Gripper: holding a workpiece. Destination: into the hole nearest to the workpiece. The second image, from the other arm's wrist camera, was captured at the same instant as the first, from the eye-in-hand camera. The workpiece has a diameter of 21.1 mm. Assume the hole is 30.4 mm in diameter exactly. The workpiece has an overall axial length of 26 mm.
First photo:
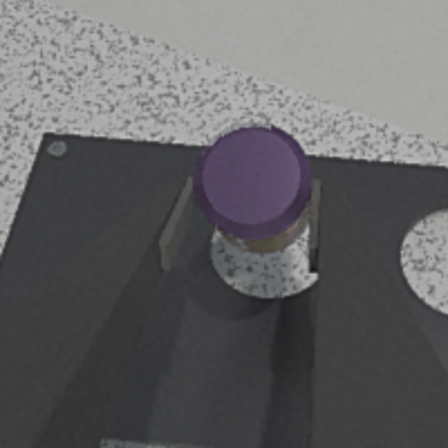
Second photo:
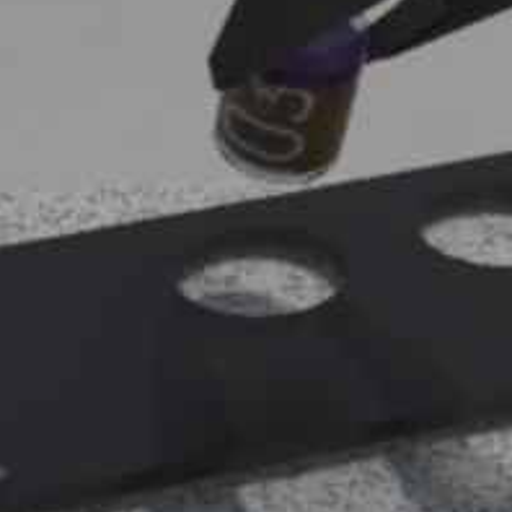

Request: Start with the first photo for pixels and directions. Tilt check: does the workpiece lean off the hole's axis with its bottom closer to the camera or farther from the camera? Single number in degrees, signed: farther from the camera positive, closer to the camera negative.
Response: 17.9
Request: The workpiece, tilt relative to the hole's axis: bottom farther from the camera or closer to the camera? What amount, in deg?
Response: 17.9° farther
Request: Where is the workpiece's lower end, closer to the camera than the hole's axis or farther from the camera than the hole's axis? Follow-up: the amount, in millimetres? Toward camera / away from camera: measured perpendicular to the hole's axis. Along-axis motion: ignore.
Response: 5 mm closer
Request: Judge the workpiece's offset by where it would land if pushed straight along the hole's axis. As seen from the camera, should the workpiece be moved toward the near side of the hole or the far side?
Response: far
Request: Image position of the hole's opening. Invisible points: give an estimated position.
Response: (272,238)
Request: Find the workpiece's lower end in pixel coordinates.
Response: (263,205)
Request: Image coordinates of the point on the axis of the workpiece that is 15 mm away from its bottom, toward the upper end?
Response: (256,189)
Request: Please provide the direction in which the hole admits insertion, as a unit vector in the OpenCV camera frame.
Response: [0.02, 0.49, 0.87]
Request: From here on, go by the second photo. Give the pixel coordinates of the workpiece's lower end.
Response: (275,147)
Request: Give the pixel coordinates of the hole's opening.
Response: (259,268)
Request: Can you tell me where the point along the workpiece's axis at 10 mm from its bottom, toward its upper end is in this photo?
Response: (286,99)
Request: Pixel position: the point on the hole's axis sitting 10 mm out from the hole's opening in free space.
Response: (259,217)
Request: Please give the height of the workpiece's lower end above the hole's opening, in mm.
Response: 25
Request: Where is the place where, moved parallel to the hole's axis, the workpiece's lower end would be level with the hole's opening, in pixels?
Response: (274,281)
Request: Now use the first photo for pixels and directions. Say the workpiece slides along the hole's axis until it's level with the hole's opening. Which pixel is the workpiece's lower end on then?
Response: (273,257)
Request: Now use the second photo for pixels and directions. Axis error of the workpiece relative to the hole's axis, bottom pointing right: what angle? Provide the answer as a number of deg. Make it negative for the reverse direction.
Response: -9.4
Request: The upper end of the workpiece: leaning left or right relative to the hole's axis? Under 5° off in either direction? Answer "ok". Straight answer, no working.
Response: Right
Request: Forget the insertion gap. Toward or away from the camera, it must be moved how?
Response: Away from the camera
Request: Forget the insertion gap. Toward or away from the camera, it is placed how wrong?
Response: Too much toward the camera
